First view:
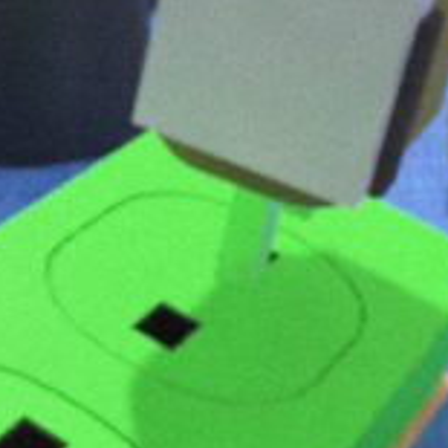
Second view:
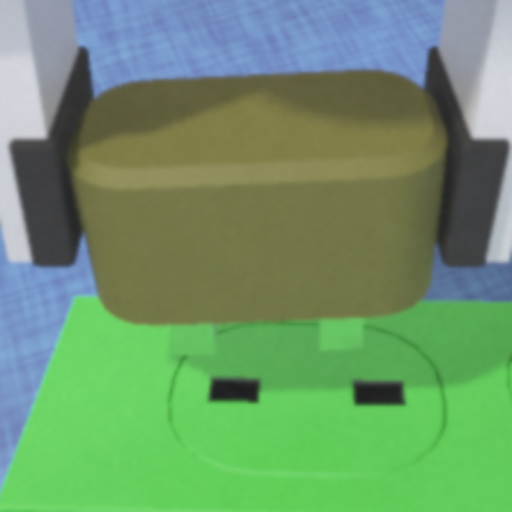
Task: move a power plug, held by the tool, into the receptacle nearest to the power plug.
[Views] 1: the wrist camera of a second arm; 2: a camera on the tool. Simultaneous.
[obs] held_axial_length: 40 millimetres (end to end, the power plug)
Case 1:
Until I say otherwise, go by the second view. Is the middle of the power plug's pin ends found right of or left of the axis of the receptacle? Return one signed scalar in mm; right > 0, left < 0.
-5.8
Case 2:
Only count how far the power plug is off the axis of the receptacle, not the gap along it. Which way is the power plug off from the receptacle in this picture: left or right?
left
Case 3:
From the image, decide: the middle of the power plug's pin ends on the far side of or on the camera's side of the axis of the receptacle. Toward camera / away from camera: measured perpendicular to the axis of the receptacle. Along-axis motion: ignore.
far side
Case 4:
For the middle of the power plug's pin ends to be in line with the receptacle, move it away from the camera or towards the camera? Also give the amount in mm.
3.6 mm towards
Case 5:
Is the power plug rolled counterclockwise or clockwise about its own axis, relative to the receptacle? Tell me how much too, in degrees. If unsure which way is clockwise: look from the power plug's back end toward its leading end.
3° counterclockwise
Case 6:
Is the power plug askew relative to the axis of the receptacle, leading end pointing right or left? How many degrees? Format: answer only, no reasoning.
1° right
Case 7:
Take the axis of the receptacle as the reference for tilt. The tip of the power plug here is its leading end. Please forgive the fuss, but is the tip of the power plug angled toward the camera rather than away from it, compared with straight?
No
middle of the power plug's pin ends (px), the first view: (272, 241)
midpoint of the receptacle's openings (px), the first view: (209, 288)
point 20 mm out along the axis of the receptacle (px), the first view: (263, 143)
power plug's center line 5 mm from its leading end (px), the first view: (282, 203)
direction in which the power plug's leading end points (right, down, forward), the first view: [-0.18, 0.91, 0.36]
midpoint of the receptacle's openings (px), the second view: (306, 391)
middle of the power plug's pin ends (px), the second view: (267, 344)
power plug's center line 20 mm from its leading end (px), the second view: (262, 242)
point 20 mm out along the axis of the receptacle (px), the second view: (307, 284)
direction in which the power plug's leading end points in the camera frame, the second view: [0.05, 0.77, 0.63]
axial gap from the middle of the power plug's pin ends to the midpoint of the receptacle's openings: 6.2 mm
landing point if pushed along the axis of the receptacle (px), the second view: (268, 375)
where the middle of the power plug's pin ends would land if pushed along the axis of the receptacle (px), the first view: (255, 284)
